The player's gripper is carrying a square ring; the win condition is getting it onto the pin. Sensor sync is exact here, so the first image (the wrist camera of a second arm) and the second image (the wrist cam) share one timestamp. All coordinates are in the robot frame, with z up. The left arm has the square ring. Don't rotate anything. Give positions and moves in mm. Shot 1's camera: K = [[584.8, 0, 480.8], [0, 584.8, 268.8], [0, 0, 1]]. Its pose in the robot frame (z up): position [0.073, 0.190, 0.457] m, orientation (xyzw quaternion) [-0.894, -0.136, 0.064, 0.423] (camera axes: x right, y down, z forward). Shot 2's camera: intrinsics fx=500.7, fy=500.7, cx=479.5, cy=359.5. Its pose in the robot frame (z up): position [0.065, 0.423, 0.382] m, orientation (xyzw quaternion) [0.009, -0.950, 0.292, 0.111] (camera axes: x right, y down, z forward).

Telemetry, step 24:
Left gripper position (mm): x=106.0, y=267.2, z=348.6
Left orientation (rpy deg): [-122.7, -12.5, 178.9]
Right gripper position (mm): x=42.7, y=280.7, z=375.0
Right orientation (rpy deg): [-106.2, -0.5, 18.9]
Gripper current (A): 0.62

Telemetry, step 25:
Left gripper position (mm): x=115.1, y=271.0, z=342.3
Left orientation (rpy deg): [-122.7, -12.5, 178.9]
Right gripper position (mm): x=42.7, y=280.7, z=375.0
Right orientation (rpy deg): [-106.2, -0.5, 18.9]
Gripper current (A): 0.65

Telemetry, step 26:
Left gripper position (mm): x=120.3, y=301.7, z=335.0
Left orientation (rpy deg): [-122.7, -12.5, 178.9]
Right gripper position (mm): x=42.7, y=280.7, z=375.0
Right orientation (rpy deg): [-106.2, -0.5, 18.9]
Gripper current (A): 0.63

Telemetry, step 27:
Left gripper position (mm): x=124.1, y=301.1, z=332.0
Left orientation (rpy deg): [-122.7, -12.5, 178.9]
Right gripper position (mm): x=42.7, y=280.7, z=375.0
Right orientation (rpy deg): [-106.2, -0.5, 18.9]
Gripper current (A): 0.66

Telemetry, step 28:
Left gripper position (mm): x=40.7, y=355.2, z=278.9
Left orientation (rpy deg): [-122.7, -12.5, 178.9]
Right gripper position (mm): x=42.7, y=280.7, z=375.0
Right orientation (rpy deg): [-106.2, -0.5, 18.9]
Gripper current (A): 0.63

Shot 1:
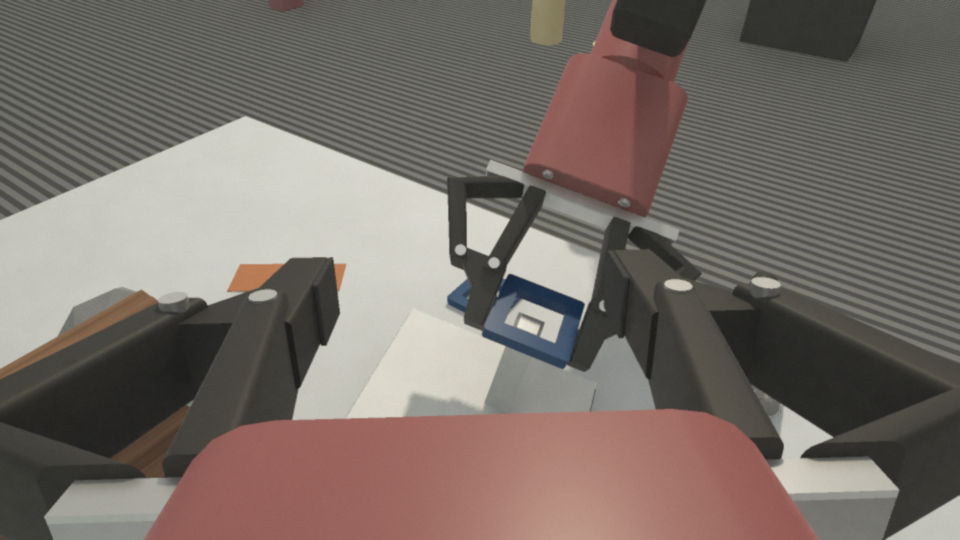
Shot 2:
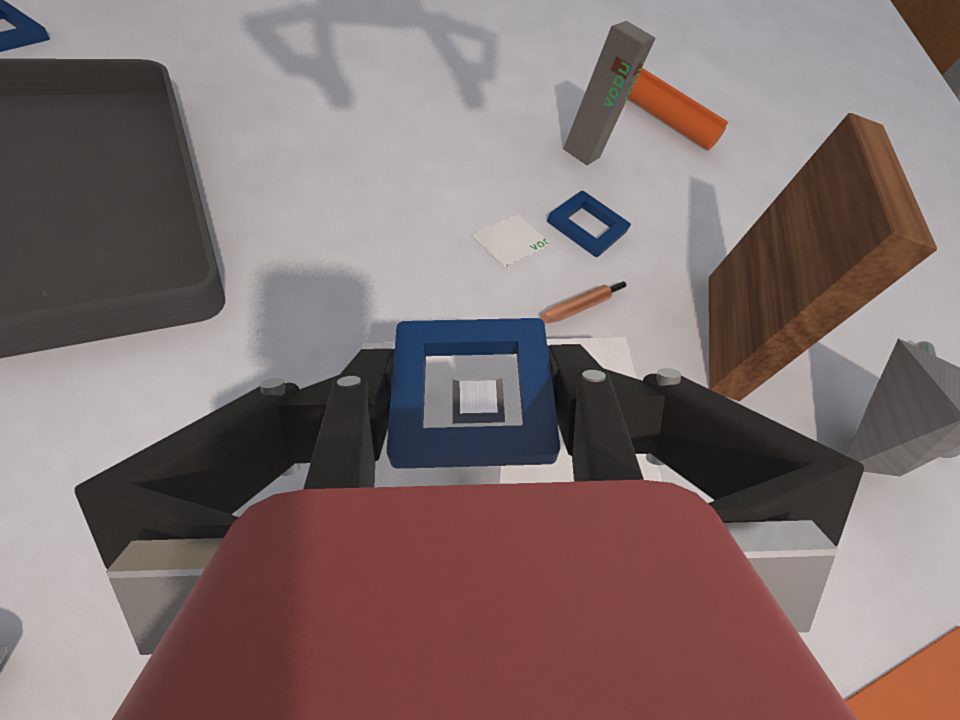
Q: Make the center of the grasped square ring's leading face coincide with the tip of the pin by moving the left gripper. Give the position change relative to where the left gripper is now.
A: x=-1.6, y=0.0, z=-0.8
